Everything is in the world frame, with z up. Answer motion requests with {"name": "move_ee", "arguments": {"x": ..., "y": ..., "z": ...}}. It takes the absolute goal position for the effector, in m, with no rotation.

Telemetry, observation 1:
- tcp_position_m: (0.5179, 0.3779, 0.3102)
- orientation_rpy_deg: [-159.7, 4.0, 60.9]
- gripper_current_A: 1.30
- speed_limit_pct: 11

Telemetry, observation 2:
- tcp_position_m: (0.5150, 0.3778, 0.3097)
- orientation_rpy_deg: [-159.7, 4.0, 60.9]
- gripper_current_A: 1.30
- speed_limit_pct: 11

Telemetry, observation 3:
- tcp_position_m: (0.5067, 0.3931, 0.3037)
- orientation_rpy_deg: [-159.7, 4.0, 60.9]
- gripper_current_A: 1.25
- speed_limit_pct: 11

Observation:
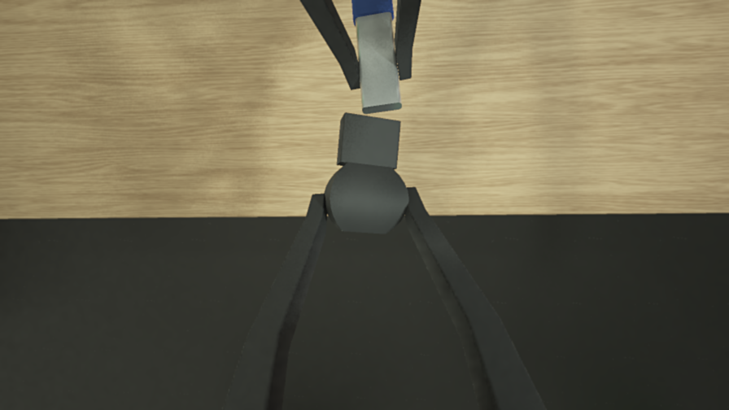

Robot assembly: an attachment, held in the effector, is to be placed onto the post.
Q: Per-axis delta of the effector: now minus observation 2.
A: (-0.0083, 0.0153, -0.0060)
